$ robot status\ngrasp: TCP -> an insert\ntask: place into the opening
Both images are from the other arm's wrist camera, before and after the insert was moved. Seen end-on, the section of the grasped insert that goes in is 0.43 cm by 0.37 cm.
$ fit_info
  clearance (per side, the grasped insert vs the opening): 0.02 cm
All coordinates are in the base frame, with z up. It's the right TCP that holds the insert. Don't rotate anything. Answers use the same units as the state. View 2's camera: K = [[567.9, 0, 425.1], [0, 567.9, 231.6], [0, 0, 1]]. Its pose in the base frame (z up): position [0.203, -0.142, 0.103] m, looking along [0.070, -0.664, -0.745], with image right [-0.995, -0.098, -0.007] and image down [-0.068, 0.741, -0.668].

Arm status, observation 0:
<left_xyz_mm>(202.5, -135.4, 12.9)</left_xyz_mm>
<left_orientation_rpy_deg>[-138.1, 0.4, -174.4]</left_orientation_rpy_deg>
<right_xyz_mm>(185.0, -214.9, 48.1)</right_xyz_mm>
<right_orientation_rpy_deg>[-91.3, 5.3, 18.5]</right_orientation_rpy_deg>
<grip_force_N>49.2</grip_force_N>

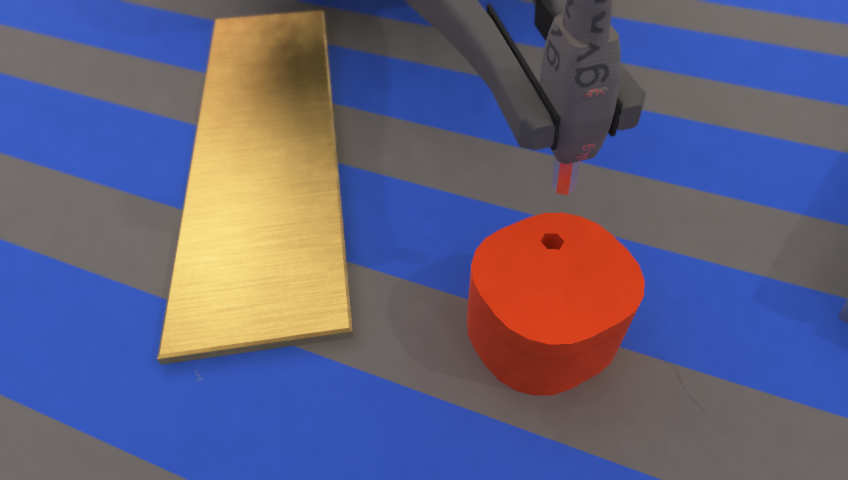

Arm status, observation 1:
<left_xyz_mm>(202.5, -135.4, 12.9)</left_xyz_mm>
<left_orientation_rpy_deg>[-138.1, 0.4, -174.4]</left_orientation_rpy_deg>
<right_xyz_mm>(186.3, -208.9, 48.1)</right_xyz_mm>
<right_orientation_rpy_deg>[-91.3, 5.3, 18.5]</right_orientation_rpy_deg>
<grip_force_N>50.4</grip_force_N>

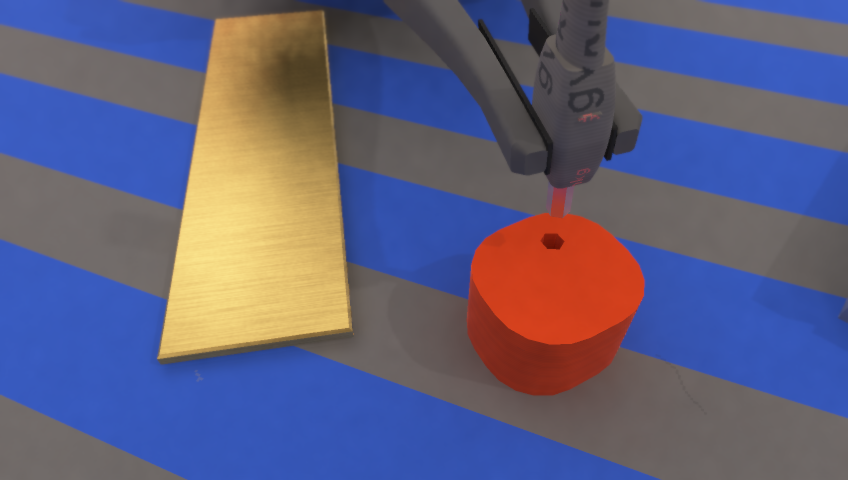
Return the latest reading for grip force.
50.4 N
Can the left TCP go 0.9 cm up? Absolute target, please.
(202.5, -135.4, 21.9)
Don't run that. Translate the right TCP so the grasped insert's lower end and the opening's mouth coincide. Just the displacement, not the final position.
(-0.9, -2.3, -11.0)
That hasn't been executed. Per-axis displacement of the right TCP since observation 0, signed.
(1.3, 6.0, 0.0)
